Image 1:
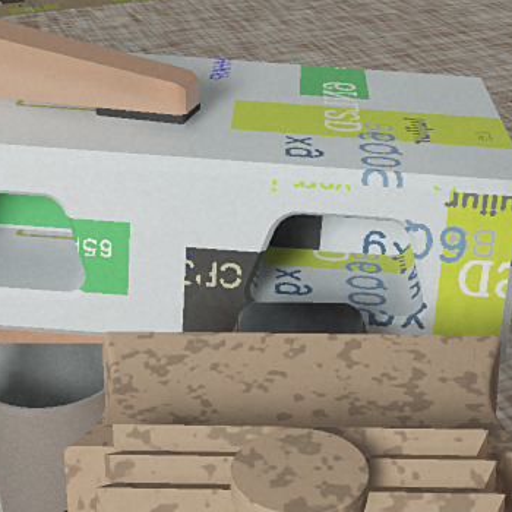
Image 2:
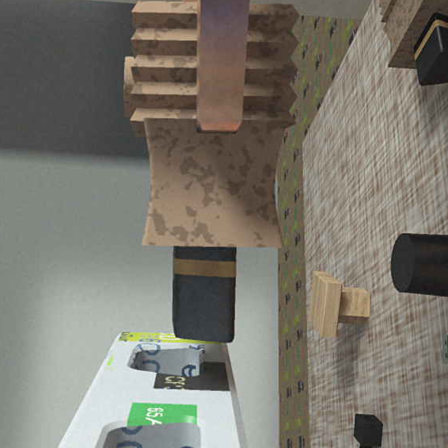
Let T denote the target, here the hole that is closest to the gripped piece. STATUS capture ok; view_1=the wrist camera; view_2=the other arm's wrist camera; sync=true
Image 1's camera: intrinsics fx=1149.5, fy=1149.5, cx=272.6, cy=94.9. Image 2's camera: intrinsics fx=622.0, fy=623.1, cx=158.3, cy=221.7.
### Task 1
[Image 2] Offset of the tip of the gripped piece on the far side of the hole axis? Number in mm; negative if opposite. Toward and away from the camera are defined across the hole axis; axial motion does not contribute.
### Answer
-6
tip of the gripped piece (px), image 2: (200, 330)
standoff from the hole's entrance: 9 mm
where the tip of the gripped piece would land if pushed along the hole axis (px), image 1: (300, 312)
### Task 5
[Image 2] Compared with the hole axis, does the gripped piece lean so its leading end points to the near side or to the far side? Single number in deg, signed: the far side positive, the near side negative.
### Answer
0
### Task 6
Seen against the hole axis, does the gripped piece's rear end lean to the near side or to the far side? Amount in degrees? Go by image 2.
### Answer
0 degrees
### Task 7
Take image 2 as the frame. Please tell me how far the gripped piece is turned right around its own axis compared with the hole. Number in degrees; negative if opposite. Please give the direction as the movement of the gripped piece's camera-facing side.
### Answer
4
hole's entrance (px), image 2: (166, 357)
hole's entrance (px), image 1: (339, 267)
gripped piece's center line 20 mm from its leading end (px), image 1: (300, 409)
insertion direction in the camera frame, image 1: [0.03, -0.31, 0.95]
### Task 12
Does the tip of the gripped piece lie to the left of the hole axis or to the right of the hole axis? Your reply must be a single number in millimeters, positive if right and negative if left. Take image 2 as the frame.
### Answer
9
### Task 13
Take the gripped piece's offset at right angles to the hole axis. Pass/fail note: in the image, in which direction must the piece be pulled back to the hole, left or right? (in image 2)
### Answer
Left
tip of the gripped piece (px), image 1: (300, 339)
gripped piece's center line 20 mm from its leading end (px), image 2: (202, 253)
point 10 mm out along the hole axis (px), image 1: (341, 296)
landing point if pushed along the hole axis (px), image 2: (200, 365)
